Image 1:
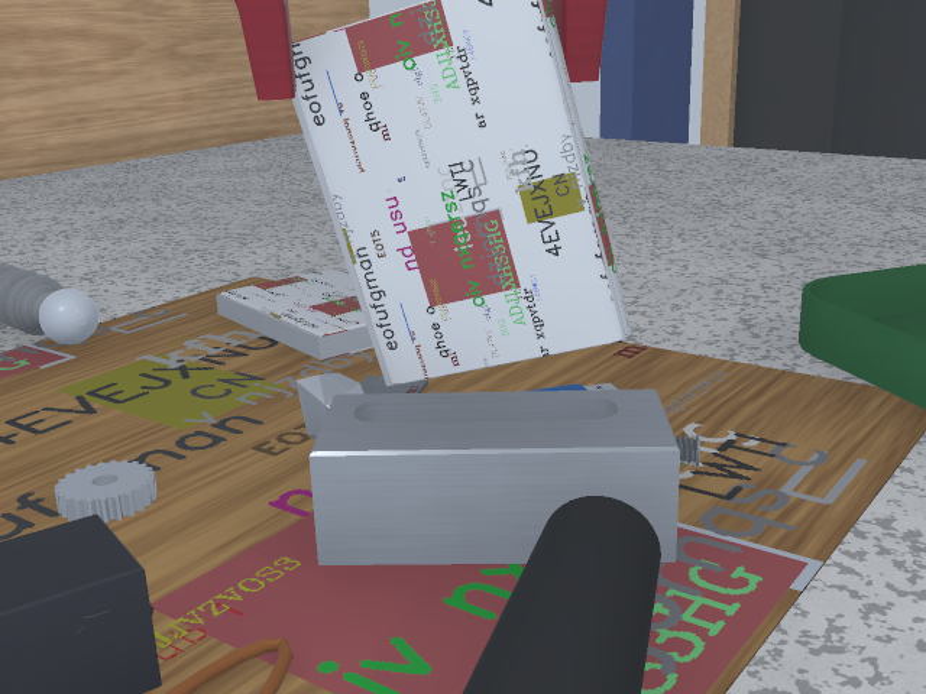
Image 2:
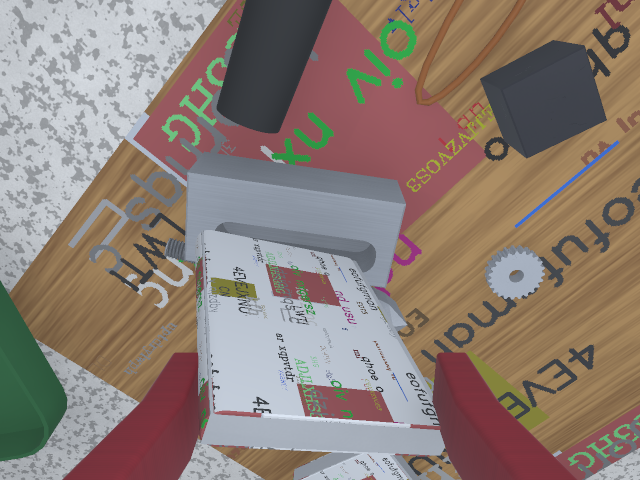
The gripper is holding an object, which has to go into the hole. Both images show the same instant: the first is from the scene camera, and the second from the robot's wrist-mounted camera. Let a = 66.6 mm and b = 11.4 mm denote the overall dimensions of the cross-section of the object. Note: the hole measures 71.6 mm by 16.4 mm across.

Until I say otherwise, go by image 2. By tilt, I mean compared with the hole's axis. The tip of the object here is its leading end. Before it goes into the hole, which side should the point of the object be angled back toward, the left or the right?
It should be angled back toward the right.
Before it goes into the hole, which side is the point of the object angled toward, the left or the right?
It's angled toward the left.
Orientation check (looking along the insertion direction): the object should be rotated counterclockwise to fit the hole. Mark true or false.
True
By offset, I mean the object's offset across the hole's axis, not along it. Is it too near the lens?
Yes
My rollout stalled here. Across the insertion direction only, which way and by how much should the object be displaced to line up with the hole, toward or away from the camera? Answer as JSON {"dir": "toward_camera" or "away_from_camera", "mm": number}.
{"dir": "away_from_camera", "mm": 3}
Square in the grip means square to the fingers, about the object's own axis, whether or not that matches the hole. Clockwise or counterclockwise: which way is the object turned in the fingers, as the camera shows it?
clockwise
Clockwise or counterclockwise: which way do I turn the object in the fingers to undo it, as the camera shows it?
counterclockwise
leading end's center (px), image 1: (507, 357)
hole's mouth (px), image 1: (485, 409)
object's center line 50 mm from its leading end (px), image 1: (454, 173)
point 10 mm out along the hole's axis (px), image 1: (484, 374)
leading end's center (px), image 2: (278, 256)
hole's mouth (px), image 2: (295, 248)
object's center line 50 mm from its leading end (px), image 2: (303, 333)
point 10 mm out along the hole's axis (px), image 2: (293, 258)
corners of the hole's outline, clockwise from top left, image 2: (215, 219), (378, 242), (371, 275), (213, 253)
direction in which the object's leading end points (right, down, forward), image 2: [-0.23, -0.46, 0.86]
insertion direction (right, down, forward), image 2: [0.02, -0.44, 0.90]
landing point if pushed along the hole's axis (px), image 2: (281, 238)
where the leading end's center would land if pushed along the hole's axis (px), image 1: (508, 414)
